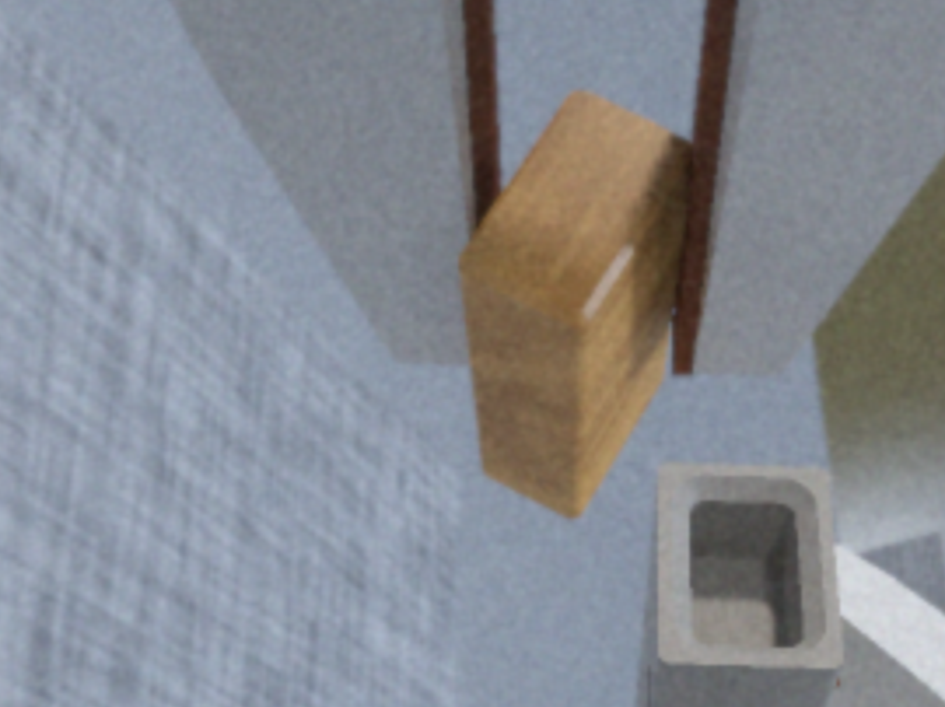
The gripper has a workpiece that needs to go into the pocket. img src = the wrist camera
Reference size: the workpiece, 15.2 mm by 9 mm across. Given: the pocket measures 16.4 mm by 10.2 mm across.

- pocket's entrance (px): (747, 560)
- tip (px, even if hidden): (573, 424)
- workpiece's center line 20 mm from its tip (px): (576, 290)
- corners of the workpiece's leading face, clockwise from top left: (573, 335), (658, 378), (573, 517), (486, 472)
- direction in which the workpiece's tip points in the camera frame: [-0.03, 0.32, 0.95]
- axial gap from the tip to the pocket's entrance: 19.5 mm
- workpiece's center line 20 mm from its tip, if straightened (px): (577, 232)
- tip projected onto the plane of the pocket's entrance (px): (570, 566)

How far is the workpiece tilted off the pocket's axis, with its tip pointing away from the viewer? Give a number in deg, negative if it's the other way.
+14

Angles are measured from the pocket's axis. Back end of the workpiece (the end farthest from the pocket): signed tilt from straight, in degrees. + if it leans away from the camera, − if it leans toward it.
-14°

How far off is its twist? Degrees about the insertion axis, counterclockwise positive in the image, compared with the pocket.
-27

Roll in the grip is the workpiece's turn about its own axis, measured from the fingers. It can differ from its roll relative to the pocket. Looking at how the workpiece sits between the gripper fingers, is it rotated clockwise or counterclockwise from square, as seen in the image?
Clockwise

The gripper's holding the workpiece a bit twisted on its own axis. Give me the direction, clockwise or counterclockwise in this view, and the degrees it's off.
Clockwise, 27°

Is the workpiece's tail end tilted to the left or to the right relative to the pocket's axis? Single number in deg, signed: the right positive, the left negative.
+1

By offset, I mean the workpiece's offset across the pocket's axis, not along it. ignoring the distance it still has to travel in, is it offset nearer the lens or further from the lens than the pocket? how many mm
nearer the lens, 2.6 mm

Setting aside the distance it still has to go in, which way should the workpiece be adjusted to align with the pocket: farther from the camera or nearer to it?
Farther
